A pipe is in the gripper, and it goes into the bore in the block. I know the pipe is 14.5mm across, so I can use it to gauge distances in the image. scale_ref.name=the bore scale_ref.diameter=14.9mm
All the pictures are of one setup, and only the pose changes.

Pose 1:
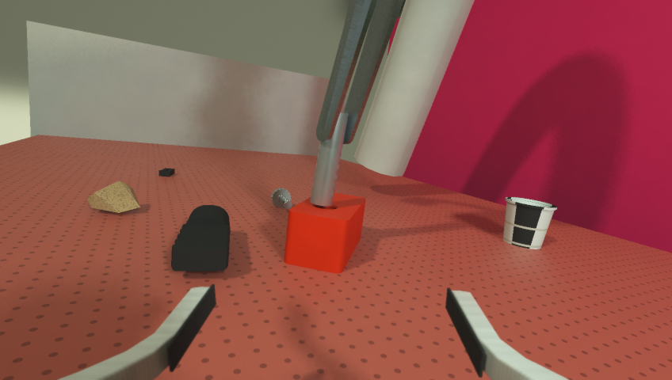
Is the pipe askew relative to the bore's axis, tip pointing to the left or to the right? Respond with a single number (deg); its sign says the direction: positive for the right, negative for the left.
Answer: -3

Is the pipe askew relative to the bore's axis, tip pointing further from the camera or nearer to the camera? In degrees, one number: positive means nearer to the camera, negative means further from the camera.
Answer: -1

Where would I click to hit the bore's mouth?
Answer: x=325, y=206

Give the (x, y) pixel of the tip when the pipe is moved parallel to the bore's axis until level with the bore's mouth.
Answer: x=320, y=206

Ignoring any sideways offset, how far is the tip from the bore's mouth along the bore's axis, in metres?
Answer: 0.0025 m

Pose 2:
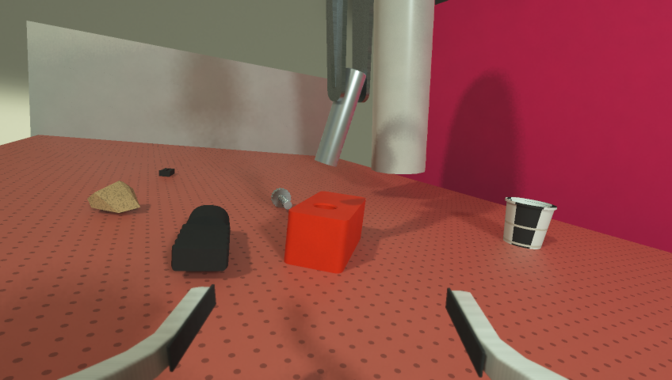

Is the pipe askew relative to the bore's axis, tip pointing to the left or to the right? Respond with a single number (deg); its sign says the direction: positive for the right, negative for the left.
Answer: -12

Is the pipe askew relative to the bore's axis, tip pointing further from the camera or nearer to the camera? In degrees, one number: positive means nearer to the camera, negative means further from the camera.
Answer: 3

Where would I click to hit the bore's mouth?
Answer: x=325, y=206

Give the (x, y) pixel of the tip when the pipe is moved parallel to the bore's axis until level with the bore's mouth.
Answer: x=320, y=207

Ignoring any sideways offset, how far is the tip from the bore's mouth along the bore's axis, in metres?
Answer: 0.0286 m

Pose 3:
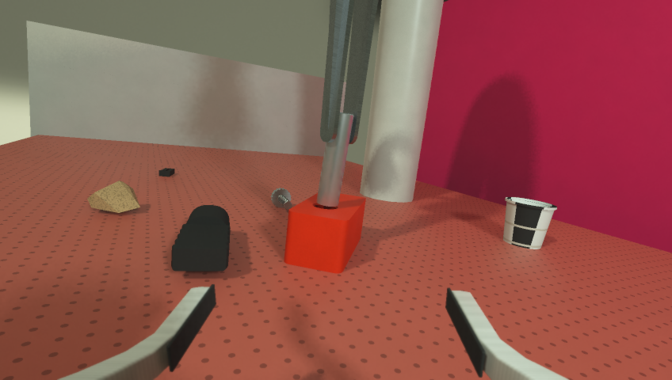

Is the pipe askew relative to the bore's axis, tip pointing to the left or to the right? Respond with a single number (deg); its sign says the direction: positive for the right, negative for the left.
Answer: -3

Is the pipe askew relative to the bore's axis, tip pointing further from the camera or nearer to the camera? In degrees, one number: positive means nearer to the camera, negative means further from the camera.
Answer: -3

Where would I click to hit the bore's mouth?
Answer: x=325, y=206

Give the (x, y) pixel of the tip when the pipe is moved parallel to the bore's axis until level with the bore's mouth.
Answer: x=326, y=206

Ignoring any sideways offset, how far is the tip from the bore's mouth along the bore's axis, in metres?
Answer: 0.0024 m

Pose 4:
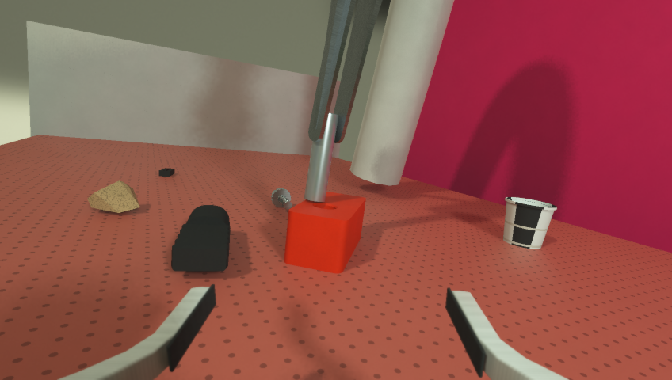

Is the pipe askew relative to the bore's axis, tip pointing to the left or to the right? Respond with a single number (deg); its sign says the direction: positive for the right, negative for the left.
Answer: -3

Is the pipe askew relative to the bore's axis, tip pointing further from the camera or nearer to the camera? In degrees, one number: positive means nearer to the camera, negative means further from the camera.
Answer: 4

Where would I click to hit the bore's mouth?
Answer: x=325, y=206

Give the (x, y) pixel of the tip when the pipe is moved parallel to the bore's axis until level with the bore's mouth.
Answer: x=314, y=201

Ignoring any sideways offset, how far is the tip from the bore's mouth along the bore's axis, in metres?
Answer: 0.0014 m

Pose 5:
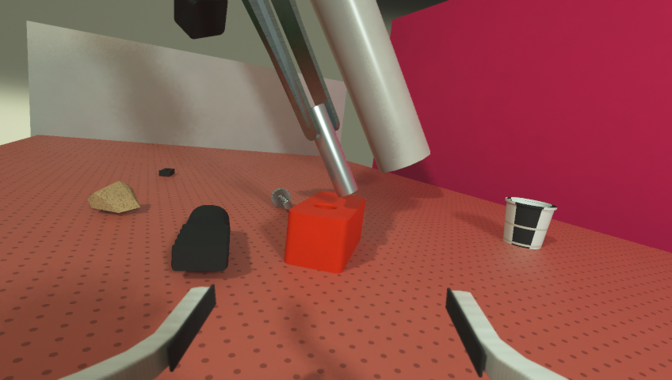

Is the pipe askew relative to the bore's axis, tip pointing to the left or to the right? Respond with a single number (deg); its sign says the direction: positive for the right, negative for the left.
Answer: 29

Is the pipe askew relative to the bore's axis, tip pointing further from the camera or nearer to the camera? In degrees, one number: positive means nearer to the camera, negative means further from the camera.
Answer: -1

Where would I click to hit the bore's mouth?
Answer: x=325, y=206

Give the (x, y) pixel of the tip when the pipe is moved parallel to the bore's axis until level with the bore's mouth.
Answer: x=346, y=208

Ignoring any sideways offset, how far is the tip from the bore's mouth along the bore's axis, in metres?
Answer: 0.0106 m

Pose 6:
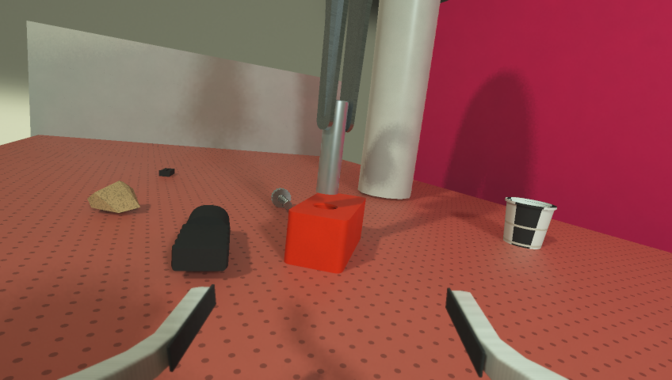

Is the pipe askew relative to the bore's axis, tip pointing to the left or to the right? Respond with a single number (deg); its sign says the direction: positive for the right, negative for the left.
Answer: 0

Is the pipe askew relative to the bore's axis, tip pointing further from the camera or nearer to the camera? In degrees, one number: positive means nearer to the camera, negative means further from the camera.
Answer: 0

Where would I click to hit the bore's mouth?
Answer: x=325, y=206

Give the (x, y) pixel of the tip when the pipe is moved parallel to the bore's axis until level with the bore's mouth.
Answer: x=325, y=206

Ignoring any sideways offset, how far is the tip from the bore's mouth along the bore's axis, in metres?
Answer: 0.0093 m

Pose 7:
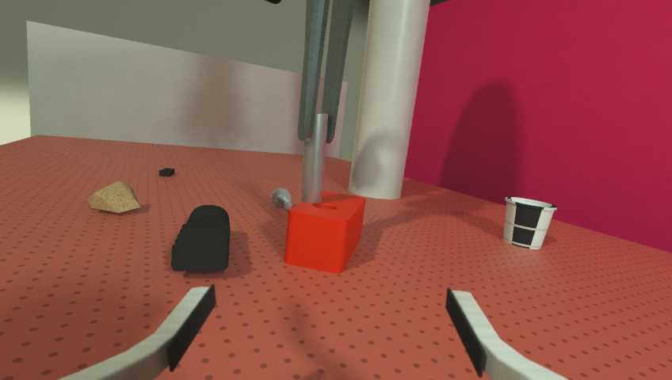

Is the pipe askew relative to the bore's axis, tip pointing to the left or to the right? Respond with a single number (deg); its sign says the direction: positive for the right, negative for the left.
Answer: 2

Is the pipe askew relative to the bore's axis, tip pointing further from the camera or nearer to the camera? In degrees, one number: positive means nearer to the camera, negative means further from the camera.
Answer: -2

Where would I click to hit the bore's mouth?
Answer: x=325, y=206

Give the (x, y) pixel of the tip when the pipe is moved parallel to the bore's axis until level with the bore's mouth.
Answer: x=311, y=201

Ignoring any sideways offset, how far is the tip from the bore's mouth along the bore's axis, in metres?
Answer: 0.0005 m

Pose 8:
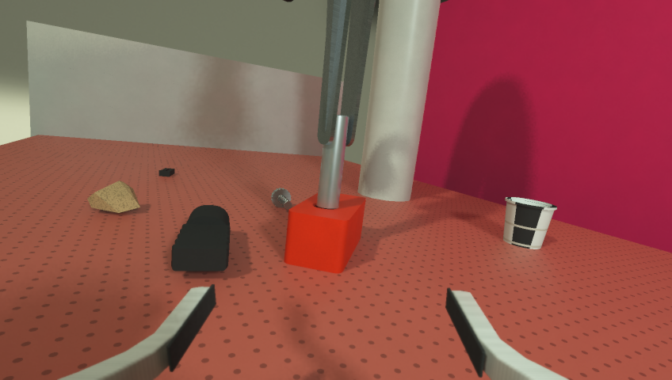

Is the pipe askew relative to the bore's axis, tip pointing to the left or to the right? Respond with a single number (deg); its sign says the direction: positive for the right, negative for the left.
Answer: 0

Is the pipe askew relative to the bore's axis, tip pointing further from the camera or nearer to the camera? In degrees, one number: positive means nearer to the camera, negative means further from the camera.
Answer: 2

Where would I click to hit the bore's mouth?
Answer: x=325, y=206

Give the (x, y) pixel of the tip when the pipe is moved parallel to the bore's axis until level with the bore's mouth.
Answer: x=327, y=206

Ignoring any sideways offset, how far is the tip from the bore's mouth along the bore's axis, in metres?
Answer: 0.0004 m
